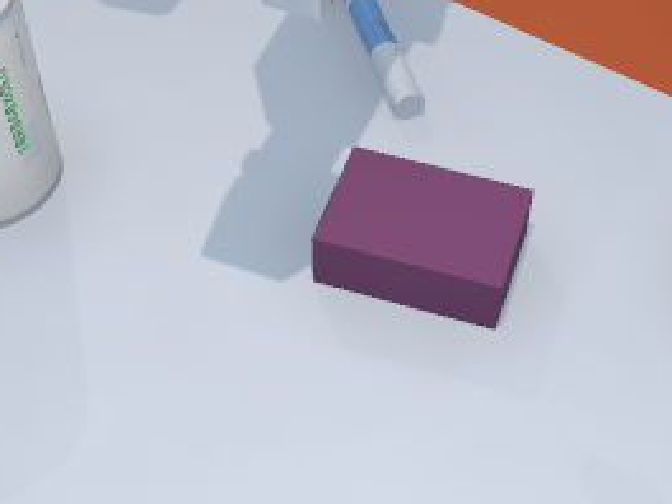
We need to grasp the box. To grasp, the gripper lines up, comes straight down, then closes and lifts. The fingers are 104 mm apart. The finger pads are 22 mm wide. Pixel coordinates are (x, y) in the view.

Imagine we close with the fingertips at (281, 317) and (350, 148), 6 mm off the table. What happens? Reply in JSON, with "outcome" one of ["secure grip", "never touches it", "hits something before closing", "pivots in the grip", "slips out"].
{"outcome": "secure grip"}
